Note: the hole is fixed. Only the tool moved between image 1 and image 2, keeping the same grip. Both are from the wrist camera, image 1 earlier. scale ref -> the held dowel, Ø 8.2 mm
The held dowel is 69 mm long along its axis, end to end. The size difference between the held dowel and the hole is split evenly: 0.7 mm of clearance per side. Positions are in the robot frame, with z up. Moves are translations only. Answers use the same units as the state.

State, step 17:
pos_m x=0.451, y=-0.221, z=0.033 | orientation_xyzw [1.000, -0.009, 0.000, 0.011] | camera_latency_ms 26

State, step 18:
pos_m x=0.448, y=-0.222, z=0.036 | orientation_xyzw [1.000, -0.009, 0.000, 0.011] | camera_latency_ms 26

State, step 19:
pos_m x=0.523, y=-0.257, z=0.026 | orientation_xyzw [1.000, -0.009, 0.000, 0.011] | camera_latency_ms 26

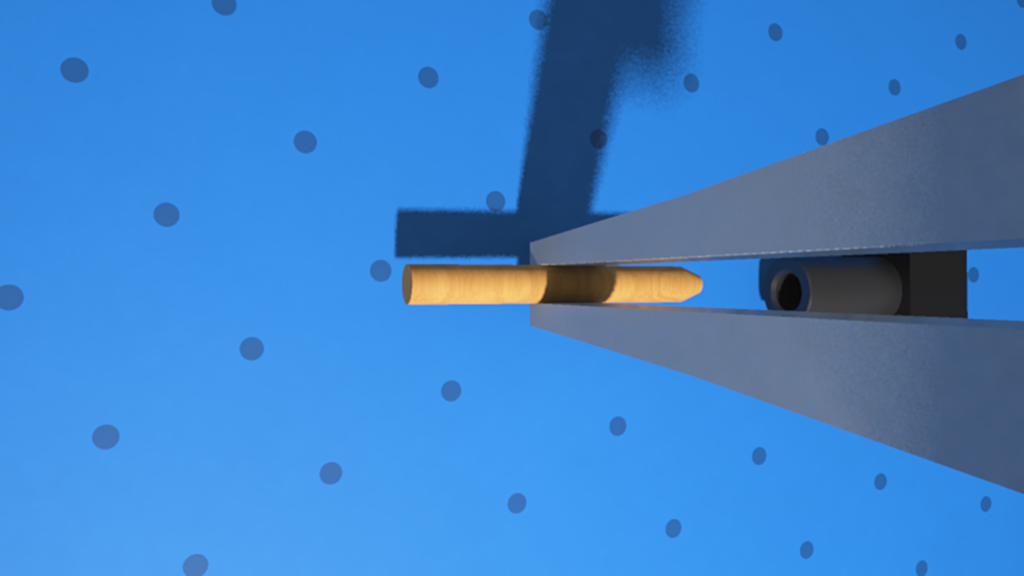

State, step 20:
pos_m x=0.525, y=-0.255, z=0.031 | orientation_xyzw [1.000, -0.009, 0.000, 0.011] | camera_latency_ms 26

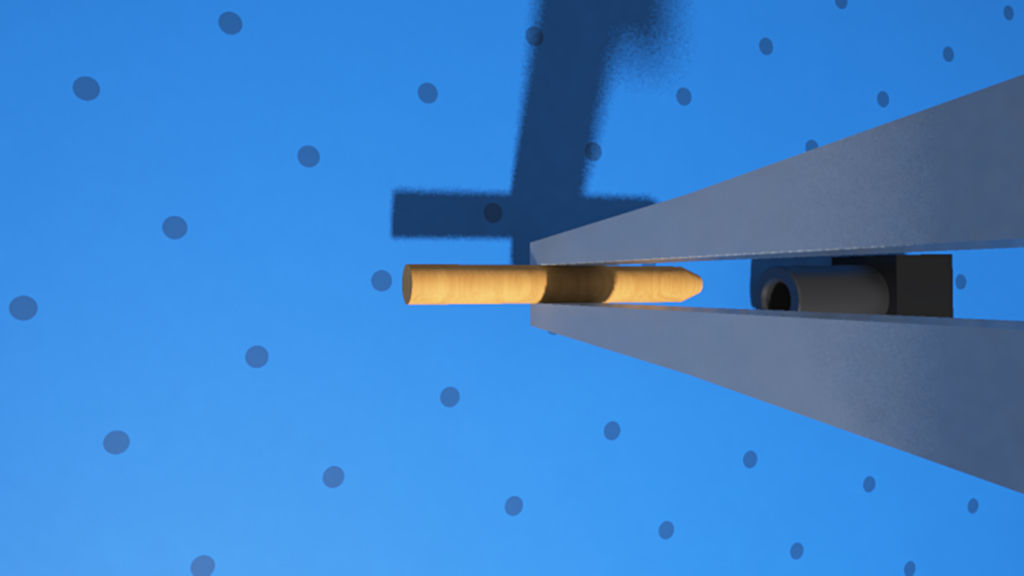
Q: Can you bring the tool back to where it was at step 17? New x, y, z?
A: x=0.451, y=-0.221, z=0.033

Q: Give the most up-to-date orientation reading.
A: [1.000, -0.009, 0.000, 0.011]

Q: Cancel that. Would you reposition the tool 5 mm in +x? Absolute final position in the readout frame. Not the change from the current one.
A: x=0.530, y=-0.255, z=0.031
